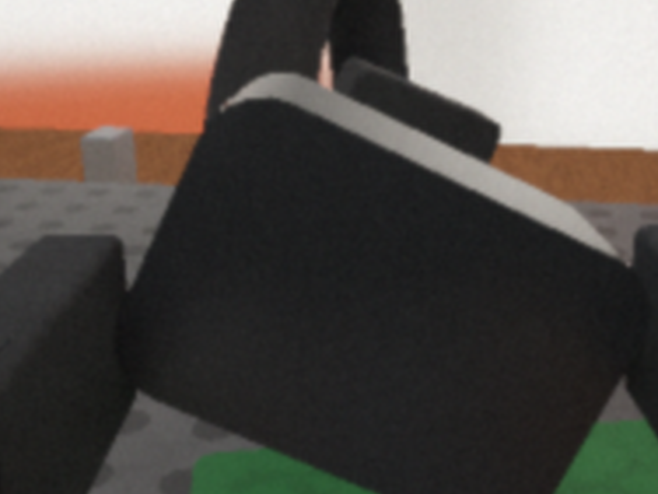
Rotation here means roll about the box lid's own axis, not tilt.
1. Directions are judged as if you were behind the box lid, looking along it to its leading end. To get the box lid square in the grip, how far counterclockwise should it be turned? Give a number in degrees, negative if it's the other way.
27
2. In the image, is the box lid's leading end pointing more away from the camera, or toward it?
away
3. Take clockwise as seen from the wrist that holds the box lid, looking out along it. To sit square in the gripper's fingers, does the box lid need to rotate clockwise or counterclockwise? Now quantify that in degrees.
counterclockwise, 27 degrees
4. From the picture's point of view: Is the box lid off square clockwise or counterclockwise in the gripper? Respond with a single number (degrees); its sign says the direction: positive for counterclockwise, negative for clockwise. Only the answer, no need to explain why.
-27
